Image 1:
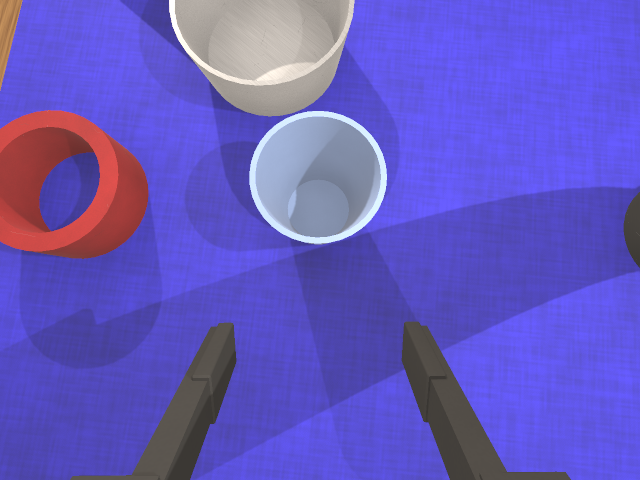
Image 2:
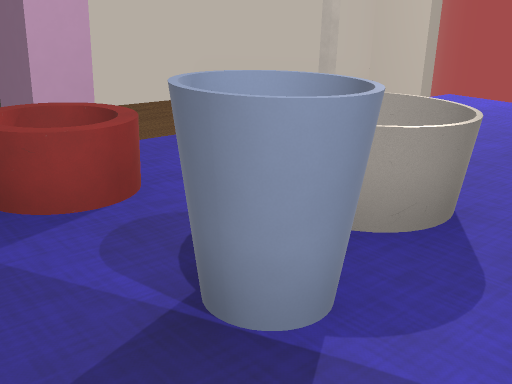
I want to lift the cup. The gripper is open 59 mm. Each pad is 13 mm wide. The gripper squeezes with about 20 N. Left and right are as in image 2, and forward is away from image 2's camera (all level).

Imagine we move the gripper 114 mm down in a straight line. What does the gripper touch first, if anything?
Nothing
